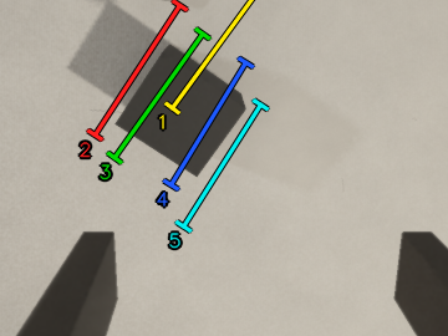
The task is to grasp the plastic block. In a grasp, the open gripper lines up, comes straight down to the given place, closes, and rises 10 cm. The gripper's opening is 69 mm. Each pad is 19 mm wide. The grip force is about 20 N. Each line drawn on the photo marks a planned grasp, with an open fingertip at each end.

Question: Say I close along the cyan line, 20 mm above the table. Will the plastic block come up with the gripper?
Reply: No
